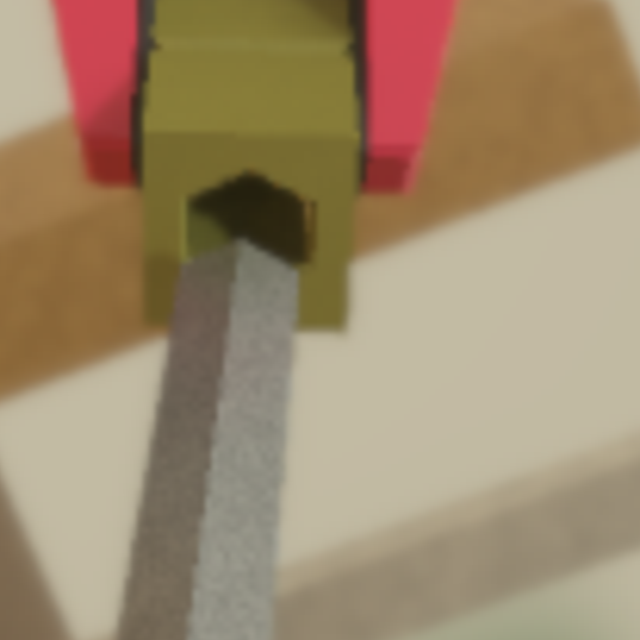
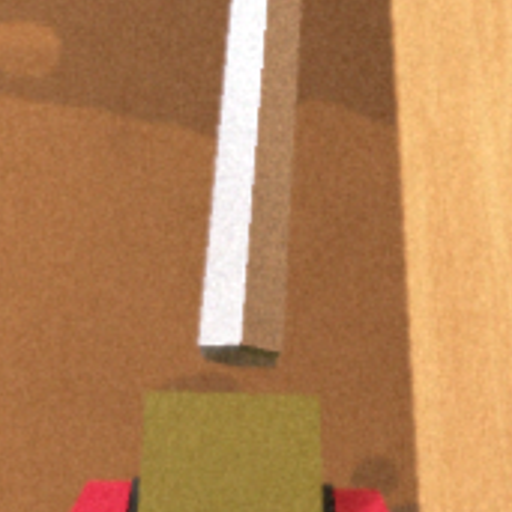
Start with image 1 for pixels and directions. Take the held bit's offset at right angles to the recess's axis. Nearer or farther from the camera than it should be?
farther
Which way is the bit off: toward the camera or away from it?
Away from the camera, 1.5 mm.
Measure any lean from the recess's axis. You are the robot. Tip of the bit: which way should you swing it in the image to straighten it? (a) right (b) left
b
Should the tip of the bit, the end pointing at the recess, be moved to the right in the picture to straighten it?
No
